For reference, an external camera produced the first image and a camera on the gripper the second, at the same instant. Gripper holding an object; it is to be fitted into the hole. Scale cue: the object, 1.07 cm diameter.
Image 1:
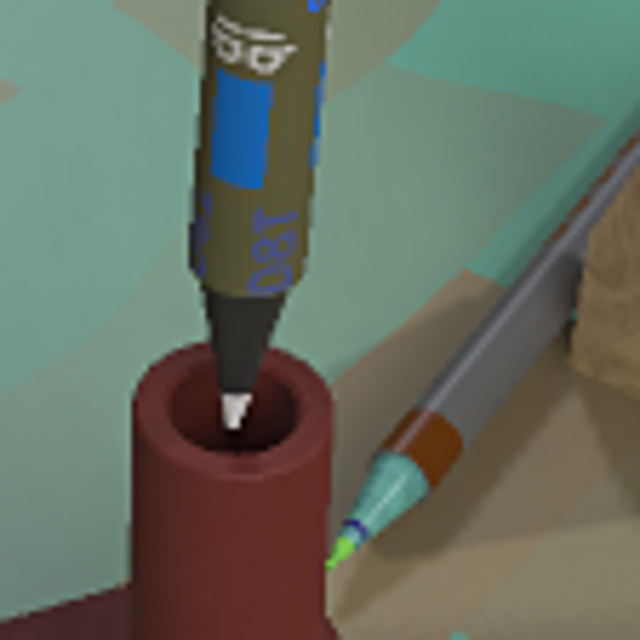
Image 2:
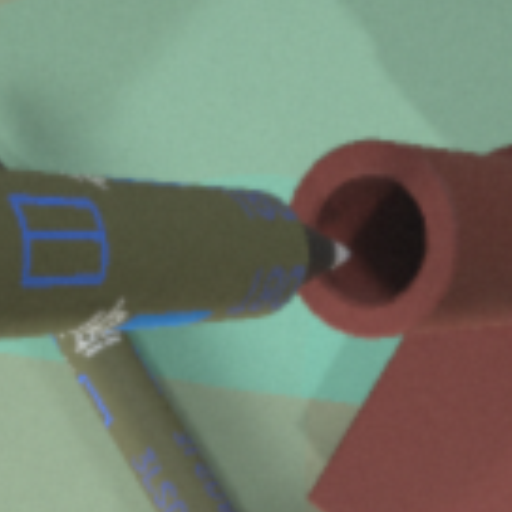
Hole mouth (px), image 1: (233, 405)
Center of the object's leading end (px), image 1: (232, 425)
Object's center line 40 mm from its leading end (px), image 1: (262, 76)
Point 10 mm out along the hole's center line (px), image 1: (236, 326)
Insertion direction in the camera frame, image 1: [0.03, 0.80, 0.59]
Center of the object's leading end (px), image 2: (342, 254)
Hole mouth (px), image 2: (367, 238)
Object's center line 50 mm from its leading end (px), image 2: (38, 254)
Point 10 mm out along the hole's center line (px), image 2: (315, 238)
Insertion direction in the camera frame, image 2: [0.46, 0.00, 0.89]
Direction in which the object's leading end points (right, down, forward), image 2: [0.39, 0.00, 0.92]
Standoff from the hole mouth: 0.2 mm
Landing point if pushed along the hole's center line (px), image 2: (343, 254)
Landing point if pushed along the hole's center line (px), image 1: (232, 427)

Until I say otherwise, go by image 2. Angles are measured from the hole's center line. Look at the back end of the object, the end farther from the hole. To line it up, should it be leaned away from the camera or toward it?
Away

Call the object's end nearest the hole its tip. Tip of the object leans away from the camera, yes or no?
Yes

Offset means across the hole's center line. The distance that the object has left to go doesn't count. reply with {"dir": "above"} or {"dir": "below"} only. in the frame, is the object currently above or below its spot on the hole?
{"dir": "below"}

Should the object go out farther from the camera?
No

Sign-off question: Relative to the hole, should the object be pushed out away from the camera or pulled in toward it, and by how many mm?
In toward the camera, 2.5 mm

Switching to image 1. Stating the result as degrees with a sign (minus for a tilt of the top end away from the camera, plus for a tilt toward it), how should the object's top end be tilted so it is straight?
+3.8°

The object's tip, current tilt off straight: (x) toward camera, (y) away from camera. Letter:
x
